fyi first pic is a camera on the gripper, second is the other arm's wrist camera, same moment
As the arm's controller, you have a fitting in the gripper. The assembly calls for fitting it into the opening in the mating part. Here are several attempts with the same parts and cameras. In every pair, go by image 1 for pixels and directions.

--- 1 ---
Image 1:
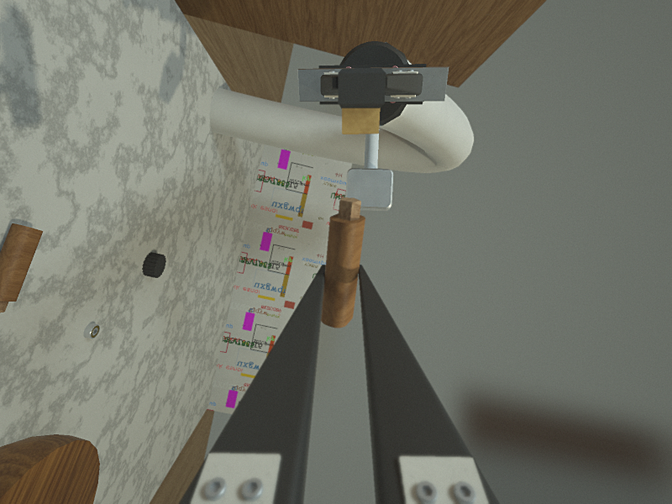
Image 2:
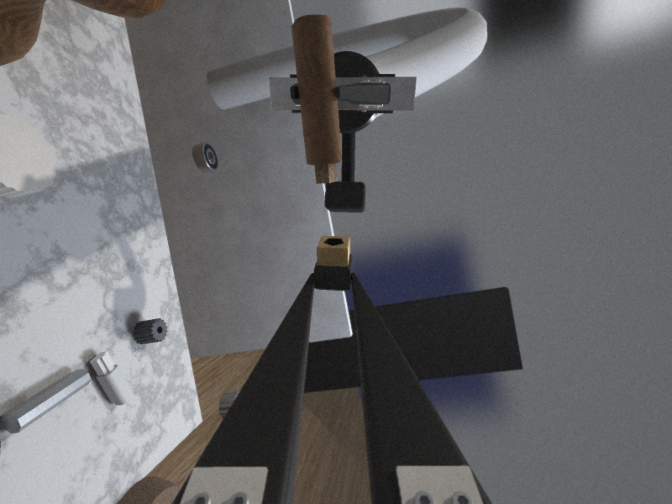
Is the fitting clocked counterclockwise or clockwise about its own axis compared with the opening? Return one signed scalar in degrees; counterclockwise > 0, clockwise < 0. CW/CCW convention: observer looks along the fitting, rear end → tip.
25
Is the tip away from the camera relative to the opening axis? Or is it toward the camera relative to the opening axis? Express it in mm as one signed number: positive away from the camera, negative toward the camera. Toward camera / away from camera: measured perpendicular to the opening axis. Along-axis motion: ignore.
-0.9
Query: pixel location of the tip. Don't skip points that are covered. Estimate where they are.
(349, 199)
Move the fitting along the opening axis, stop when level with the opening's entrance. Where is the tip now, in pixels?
(350, 132)

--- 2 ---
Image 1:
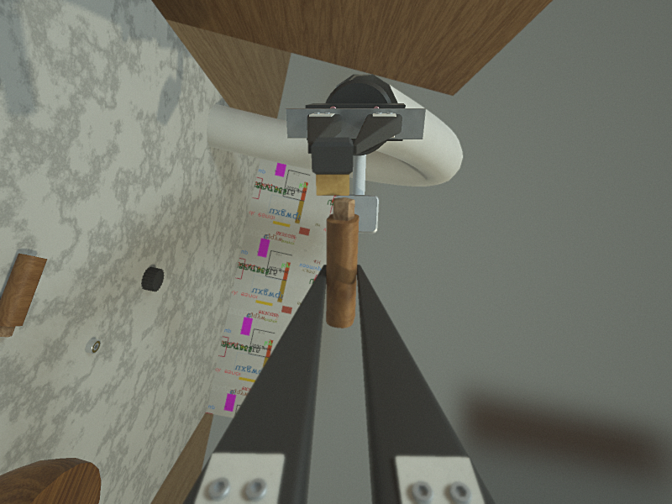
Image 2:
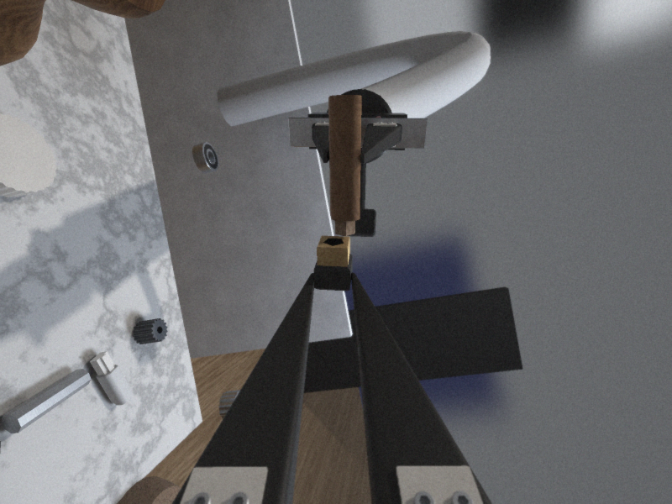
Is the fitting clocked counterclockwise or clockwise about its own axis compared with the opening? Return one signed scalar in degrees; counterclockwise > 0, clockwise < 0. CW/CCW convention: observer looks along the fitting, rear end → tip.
11
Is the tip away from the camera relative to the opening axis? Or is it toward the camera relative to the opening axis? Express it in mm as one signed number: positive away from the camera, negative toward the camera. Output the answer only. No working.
-6.8
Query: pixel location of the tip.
(343, 199)
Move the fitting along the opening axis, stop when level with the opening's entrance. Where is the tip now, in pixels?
(343, 195)

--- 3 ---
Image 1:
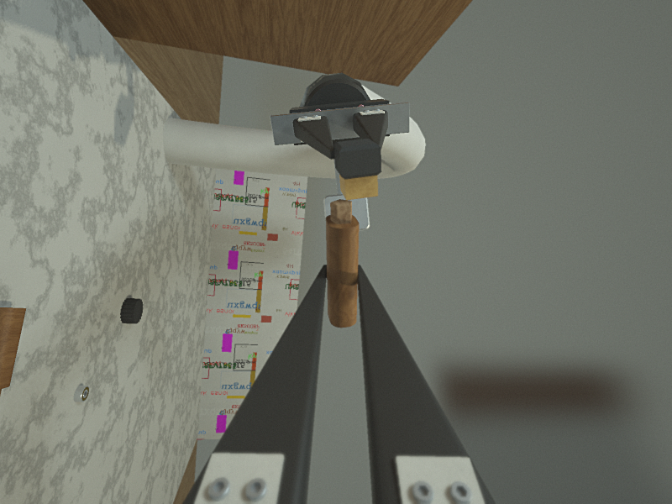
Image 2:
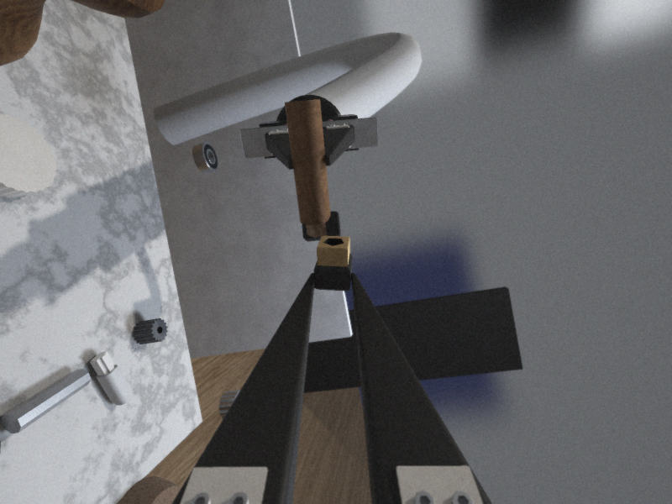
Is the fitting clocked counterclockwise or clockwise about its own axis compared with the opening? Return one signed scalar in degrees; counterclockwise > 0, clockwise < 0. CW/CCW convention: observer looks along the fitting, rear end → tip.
-3
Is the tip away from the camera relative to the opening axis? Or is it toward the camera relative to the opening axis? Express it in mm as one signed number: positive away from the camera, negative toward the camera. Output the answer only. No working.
-9.6
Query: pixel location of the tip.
(342, 202)
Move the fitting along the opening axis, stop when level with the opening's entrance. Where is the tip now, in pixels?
(341, 201)
